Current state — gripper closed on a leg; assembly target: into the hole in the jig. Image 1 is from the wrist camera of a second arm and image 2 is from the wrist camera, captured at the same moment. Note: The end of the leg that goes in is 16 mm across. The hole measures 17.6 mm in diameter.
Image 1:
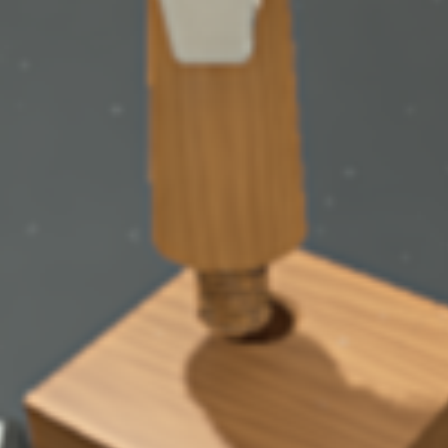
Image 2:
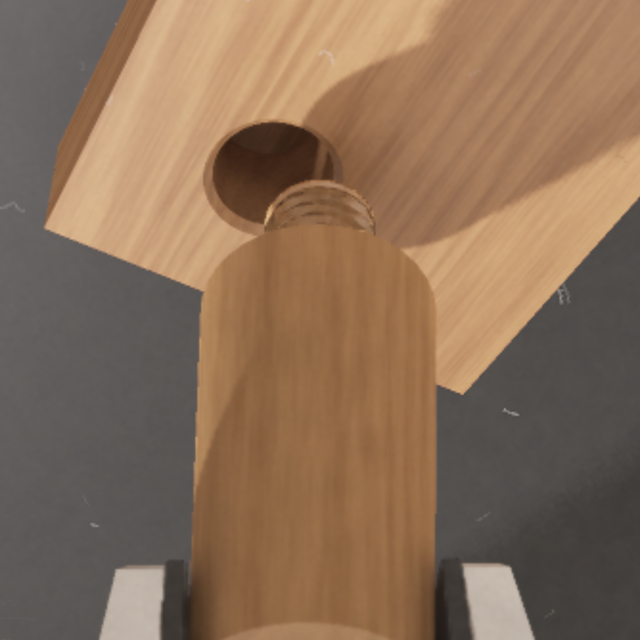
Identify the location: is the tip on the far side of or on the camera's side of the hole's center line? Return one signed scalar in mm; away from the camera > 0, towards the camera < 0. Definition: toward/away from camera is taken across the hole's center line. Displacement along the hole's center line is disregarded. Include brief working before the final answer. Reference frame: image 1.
Image 1: tip at (234, 314), hole at (255, 316)
Image 2: tip at (320, 222), hole at (273, 180)
Let g be the gap along the axis, d the offset away from image 1's camera, and s the offset to the right in image 1
s ≈ -4.5 mm
In image 1 it looks 0.5 mm out along the axis: 0.79 g + 0.61 d + 0.01 s = 0.5
In image 2 it looks 6.5 mm across the axis (right is positive): -0.99 d - 0.12 s = 6.5
Solving: g = 5.3 mm, d = -6.0 mm
So: -6.0
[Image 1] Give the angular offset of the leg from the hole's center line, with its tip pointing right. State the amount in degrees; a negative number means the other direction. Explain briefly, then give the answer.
Tip at (234, 314)
50 mm back along its center line: (222, 96)
If it were straight, that would be at (227, 103)
The difference has a component of 4.8 px left
At about 5.29 px/mm, that's 4.8 / 5.29 = 0.9 mm
Its back end leans asin(0.9 / 50) = 1° that way, so its tip points right
So: 1
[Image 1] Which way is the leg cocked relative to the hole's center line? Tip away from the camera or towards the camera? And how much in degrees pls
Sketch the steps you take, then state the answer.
Tip at (234, 314)
50 mm back along its center line: (222, 96)
If it were straight, that would be at (227, 103)
The difference has a component of 8.1 px away from the camera
At about 2.46 px/mm, that's 8.1 / 2.46 = 3.3 mm
Its back end leans asin(3.3 / 50) = 4° that way, so its tip points towards the camera
So: Towards, 4°
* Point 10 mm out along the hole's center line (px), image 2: (275, 222)
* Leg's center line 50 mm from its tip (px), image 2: (314, 491)
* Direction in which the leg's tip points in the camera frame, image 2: [0.02, -0.75, 0.66]
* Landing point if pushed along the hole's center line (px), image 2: (318, 200)
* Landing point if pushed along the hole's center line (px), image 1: (235, 333)
